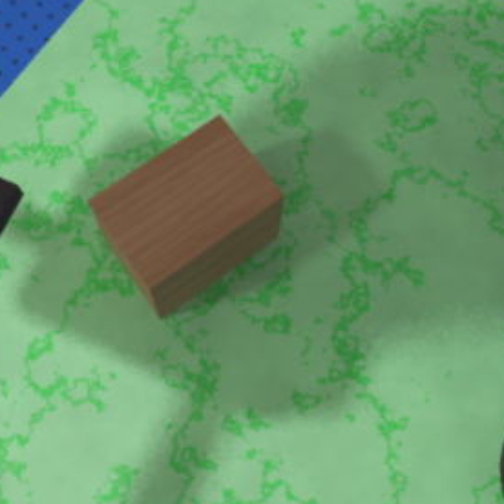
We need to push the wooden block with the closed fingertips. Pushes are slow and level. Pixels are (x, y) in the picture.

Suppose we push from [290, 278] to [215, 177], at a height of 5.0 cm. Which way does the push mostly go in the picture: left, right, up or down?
up

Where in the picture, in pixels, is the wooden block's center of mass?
[189, 220]

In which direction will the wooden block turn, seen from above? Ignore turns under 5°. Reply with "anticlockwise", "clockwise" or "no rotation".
anticlockwise
